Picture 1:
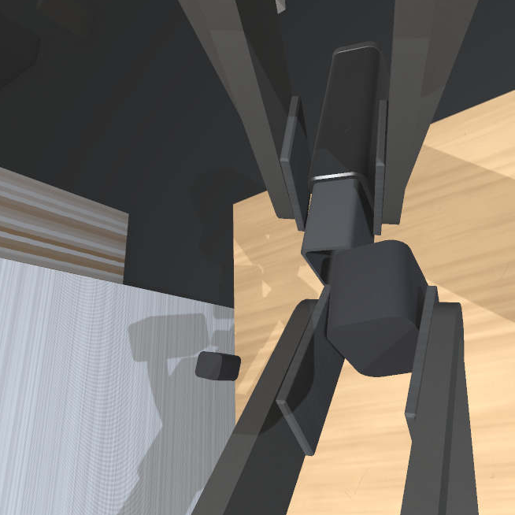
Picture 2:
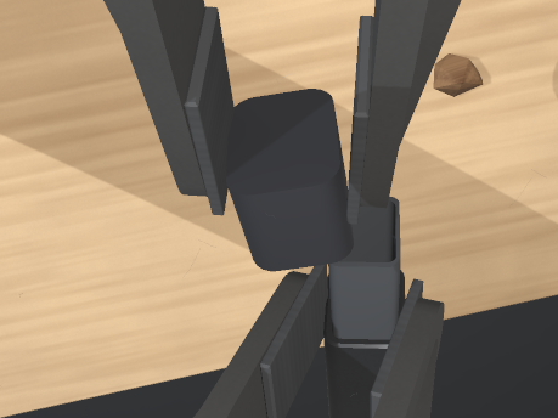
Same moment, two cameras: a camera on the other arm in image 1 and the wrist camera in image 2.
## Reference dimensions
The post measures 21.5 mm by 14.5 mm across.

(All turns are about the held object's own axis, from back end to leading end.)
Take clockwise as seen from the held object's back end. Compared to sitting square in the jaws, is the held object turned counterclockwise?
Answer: yes
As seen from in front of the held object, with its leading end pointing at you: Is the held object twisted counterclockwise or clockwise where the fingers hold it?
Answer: clockwise
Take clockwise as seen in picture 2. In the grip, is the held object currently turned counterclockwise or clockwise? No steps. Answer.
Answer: counterclockwise
